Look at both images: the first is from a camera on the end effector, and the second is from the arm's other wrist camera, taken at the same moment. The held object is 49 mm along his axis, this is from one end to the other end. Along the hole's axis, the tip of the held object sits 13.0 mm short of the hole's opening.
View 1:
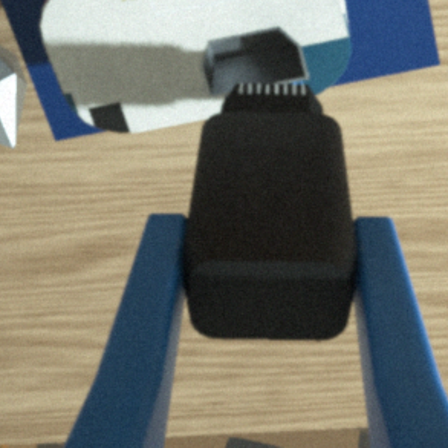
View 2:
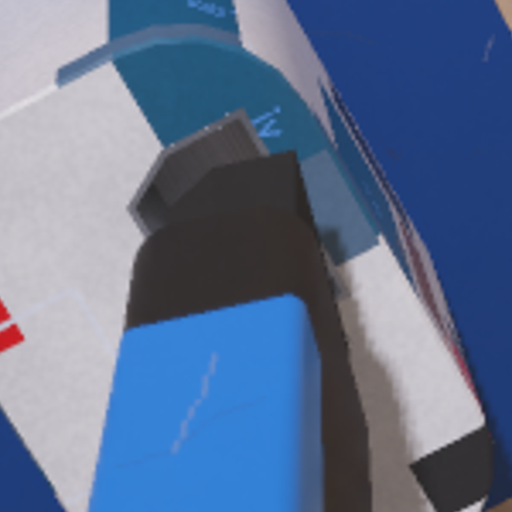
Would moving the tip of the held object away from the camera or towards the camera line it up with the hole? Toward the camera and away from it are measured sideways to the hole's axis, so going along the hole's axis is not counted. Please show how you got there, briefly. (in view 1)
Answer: View 1: tip at (271, 110), hole at (251, 61)
View 2: tip at (255, 264), hole at (231, 237)
Let g be the gap along the axis, d the offset away from view 1's camera, and s the offset to the right in view 1
s ≈ 3.9 mm
In view 1 it looks 8.7 mm out along the axis: 0.54 g + 0.84 d - 0.02 s = 8.7
In view 2 it looks 1.5 mm across the axis (right is positive): 0.99 d - 0.12 s = 1.5
Solving: g = 13.2 mm, d = 2.0 mm
Final answer: Towards
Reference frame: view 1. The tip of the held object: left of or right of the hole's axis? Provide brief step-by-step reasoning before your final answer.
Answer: Tip at (271, 110), hole at (251, 61)
Gap along the axis ≈ 13.0 mm
Pushed straight in, it lands at (271, 70)
Its miss has a component of 20.3 px right
Scale that way ≈ 5.14 px/mm
Offset = 20.3 / 5.14 = 3.9 mm
Final answer: Right
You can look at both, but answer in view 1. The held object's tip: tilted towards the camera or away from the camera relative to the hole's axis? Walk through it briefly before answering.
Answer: If it were straight, the held object would be seen about 36° from end-on
It's seen about 29° from end-on
Its back end leans 36 - 29 = 7° towards the camera, so its tip points away from the camera
Final answer: Away
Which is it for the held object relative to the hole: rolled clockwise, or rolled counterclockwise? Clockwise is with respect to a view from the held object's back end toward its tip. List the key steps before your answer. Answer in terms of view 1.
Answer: Across its tip, its midline runs from (221, 109) to (322, 111)
Matched to the hole, that would run from (222, 120) to (321, 100)
So it's rolled about 14° clockwise
Final answer: Clockwise
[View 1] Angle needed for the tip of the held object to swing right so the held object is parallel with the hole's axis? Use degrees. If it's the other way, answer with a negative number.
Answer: -1
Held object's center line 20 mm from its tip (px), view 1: (271, 173)
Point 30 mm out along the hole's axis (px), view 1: (248, 162)
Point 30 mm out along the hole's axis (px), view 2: (260, 434)
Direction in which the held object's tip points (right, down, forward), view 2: [0.01, -0.28, 0.96]
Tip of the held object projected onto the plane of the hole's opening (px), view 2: (243, 190)
